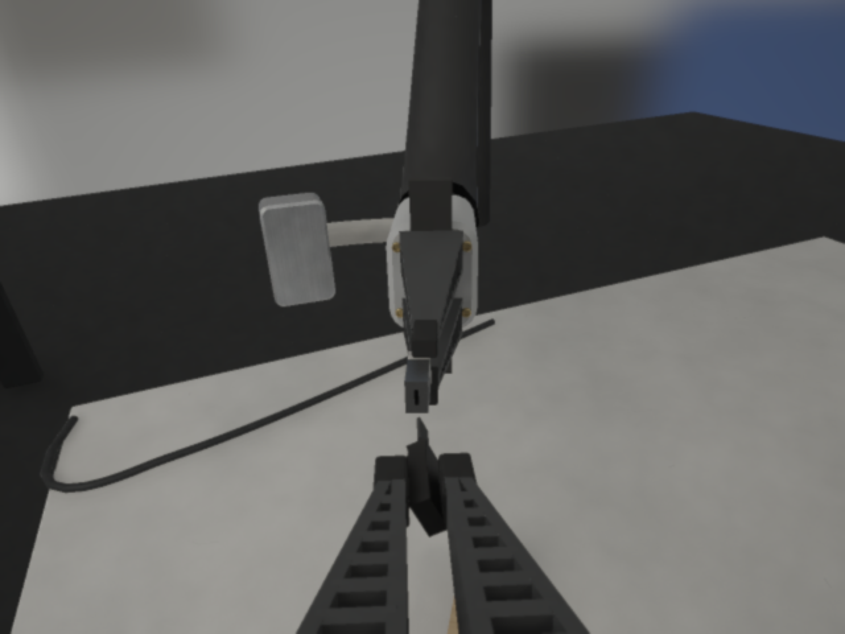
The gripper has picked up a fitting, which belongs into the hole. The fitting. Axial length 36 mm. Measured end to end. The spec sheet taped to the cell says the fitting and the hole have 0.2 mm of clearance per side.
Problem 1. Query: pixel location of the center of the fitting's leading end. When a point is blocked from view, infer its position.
(422, 424)
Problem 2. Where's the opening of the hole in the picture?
(416, 397)
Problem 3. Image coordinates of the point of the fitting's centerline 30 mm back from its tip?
(427, 498)
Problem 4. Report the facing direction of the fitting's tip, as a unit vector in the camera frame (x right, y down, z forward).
[-0.03, -0.40, 0.92]
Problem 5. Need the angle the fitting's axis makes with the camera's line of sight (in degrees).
33 degrees
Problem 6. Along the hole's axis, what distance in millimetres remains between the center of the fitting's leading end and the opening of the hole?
27 mm
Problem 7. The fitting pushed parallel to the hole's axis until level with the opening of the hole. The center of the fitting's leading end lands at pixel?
(426, 377)
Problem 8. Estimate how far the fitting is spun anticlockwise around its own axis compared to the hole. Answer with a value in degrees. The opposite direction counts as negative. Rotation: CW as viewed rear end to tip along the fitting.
25
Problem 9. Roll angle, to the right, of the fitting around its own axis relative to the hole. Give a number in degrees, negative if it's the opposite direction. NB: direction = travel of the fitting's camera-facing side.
-25
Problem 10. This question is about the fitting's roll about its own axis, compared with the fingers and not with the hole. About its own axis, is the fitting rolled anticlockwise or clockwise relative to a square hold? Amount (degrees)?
anticlockwise, 25 degrees
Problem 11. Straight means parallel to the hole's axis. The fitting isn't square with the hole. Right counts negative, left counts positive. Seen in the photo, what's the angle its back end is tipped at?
-5°
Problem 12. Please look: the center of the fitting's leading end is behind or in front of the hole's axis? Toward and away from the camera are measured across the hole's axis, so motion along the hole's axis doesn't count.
in front
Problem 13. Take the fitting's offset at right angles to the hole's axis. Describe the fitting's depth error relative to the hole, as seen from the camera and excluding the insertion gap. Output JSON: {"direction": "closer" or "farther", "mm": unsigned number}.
{"direction": "closer", "mm": 7}
